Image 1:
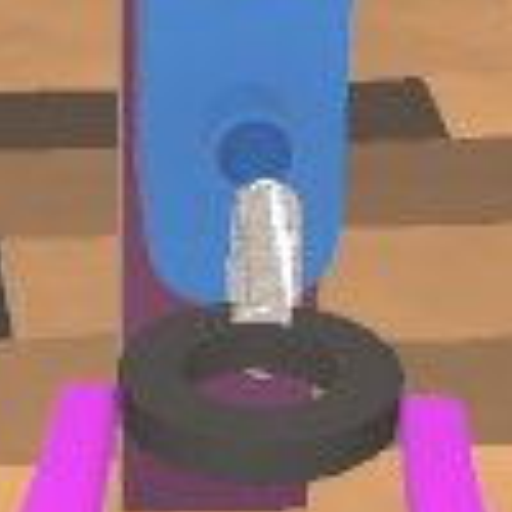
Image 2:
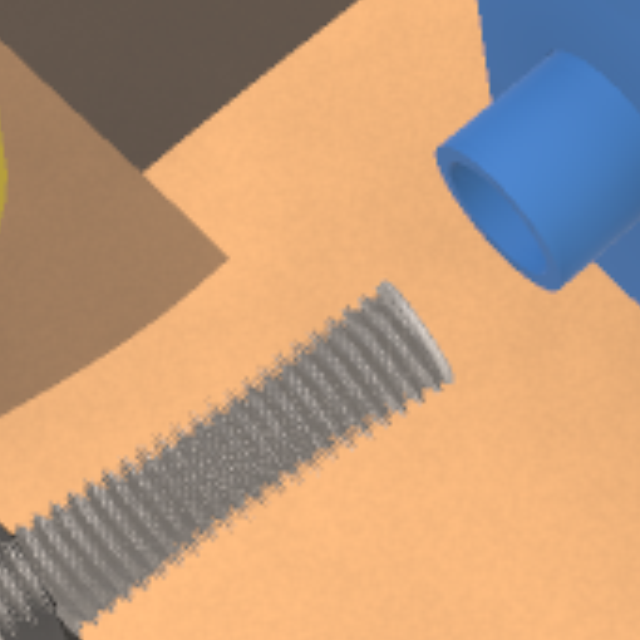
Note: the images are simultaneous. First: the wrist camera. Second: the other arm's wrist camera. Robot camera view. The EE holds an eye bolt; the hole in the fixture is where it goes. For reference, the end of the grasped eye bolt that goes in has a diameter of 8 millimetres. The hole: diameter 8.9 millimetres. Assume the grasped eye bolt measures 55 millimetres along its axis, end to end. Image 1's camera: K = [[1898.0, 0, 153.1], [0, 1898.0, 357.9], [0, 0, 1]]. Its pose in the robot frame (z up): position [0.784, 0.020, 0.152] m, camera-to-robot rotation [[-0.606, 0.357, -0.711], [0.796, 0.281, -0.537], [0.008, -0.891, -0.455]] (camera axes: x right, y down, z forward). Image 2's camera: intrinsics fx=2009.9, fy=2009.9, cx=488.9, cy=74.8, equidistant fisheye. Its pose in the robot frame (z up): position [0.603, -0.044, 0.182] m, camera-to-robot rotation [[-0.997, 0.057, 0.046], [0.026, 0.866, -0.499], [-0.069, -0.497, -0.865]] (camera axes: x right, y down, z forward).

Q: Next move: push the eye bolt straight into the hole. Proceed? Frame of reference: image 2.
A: Not yet. Swing the eye bolt's back end 6° toward the bottom of the picture and 5° to the near side, pivoting on its leading end. Move the eye bolt 2 mm toward the top of the picture and 3 mm to the near side. Then push it straight in.
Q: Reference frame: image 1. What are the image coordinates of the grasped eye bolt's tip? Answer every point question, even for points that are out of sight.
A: (266, 210)
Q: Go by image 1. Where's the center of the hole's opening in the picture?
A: (254, 155)
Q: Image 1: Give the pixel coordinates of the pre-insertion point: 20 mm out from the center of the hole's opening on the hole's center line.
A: (273, 221)
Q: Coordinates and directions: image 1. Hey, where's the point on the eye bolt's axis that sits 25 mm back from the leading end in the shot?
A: (262, 310)
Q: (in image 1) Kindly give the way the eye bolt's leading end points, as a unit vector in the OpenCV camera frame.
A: [0.07, -0.49, 0.87]
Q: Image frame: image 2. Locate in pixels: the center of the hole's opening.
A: (497, 219)
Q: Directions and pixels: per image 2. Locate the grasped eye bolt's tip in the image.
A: (420, 330)
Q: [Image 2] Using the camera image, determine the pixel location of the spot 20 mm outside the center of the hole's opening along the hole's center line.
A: (247, 429)
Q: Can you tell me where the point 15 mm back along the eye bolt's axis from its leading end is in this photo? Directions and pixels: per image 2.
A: (219, 465)
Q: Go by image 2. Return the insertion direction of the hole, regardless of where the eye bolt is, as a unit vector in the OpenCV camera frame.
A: [0.74, -0.61, 0.29]
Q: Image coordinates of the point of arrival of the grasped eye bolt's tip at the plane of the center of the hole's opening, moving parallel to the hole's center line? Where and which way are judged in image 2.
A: (509, 254)
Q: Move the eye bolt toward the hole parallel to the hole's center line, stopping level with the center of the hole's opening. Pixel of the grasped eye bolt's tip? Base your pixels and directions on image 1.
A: (259, 186)
